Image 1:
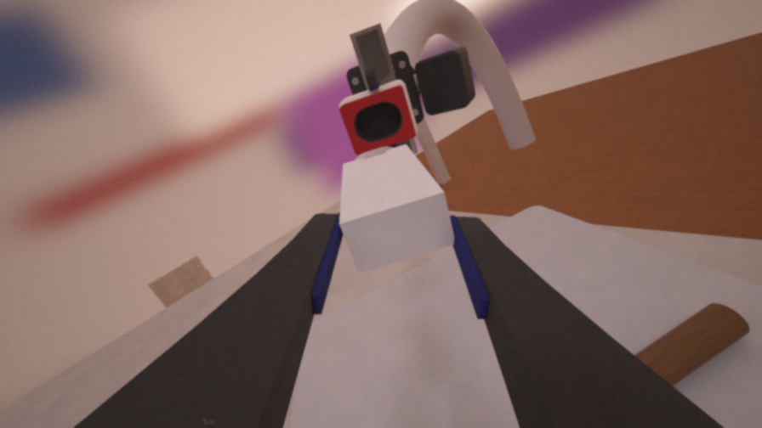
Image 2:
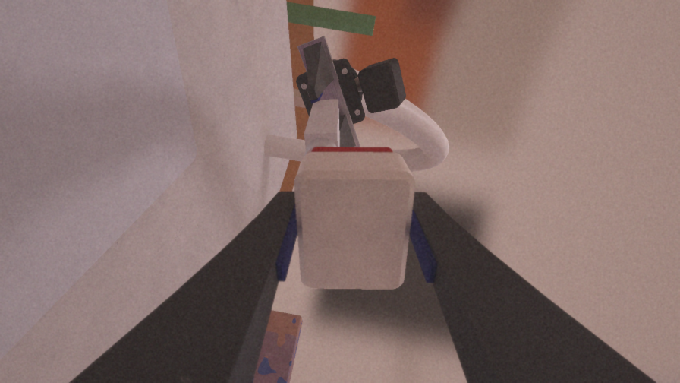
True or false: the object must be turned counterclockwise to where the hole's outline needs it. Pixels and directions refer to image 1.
True
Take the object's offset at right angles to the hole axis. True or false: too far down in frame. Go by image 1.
True
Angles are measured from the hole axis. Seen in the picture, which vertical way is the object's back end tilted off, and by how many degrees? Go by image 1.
Up, 1.7°
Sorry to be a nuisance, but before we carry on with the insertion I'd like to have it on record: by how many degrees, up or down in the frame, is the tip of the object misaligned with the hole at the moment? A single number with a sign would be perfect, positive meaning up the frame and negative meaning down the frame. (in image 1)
-1.7°
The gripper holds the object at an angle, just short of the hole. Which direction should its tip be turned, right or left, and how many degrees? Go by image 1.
Right, 6.6 degrees
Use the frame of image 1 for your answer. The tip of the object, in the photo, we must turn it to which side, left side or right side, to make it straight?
right
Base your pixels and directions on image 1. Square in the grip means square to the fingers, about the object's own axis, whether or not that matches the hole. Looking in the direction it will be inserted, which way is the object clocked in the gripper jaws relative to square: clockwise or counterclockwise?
Counterclockwise
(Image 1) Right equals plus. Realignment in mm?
-0.9 mm
